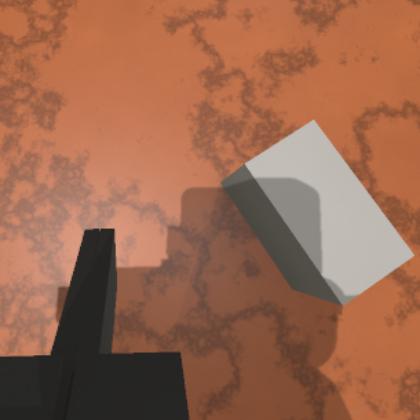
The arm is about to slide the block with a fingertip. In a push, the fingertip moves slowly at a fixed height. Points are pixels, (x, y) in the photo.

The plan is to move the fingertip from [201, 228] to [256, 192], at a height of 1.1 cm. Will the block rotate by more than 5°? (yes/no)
yes
